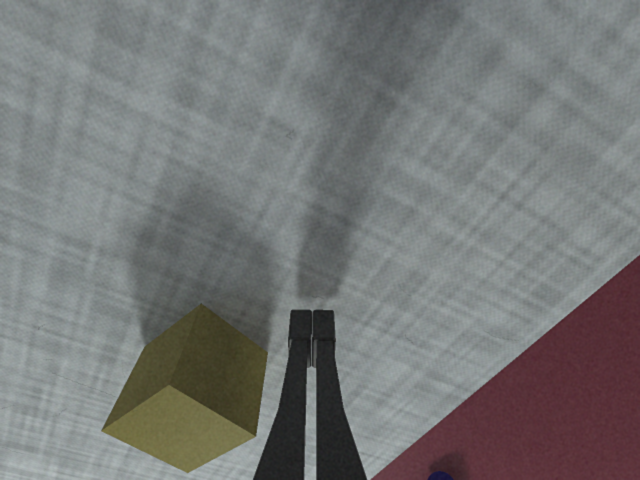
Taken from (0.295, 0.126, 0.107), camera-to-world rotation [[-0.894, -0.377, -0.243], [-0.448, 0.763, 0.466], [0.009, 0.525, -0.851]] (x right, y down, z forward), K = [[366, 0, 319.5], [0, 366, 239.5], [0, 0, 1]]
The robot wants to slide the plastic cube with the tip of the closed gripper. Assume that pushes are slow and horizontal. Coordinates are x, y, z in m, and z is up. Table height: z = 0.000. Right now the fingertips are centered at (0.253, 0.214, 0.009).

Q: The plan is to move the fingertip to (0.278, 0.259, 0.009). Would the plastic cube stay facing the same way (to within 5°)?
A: No.

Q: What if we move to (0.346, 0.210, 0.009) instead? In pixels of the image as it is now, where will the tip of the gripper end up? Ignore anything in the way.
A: (40, 215)
